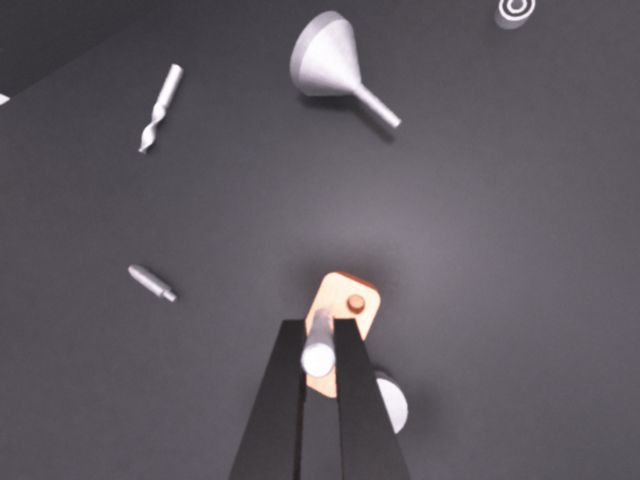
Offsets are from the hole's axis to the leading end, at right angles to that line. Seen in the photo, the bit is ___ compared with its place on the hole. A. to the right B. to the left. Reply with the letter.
B
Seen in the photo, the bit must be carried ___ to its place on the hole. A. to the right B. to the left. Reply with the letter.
A
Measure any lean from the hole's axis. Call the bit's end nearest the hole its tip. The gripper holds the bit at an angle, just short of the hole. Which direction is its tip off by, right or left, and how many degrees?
Left, 9 degrees
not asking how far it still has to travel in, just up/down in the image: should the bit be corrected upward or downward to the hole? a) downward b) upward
b
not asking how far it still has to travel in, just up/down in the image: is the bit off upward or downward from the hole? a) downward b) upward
a
